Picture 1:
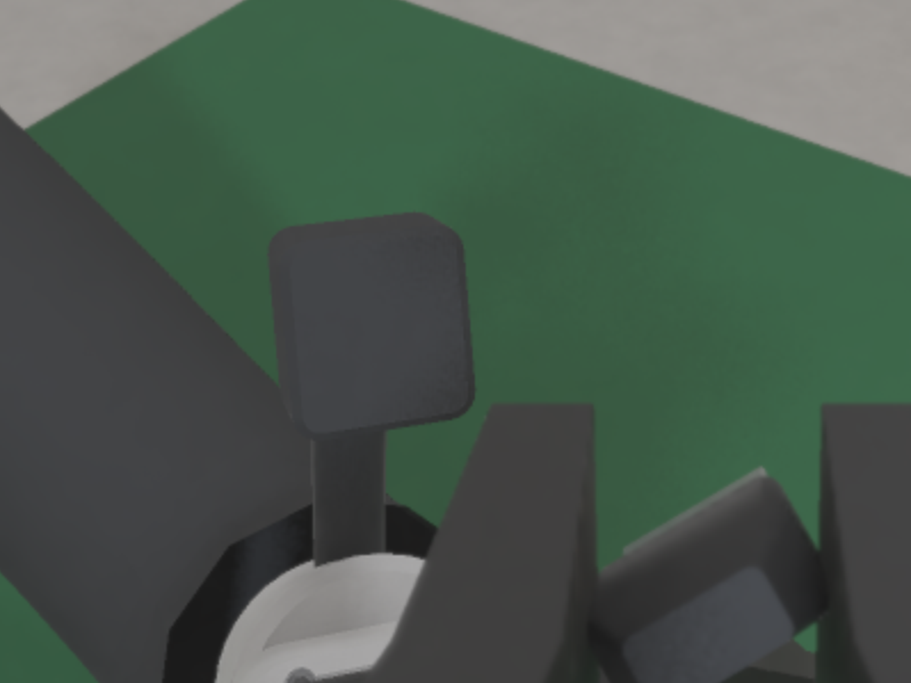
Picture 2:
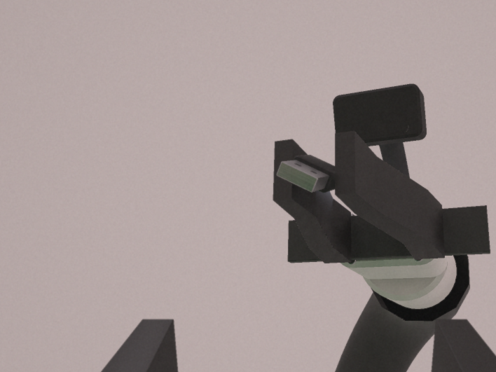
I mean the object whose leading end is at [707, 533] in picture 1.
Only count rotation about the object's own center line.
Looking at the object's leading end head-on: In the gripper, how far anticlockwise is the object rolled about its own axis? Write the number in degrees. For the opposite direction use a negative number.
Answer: -30.2
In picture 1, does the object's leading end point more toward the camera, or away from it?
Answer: Away
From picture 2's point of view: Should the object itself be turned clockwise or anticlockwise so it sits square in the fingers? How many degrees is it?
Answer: 30.2 deg anticlockwise
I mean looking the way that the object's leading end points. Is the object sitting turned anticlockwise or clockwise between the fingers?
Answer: Anticlockwise
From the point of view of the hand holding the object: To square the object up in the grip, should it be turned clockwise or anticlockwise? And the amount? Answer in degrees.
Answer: 30.2 deg clockwise
